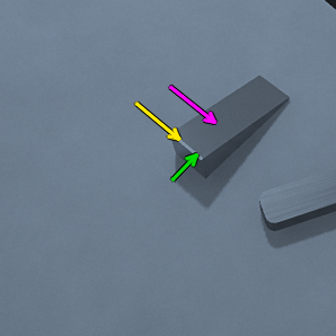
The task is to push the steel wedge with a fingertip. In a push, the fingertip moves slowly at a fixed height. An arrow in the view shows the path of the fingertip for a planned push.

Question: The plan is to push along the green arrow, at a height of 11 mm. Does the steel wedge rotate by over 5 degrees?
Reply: No.
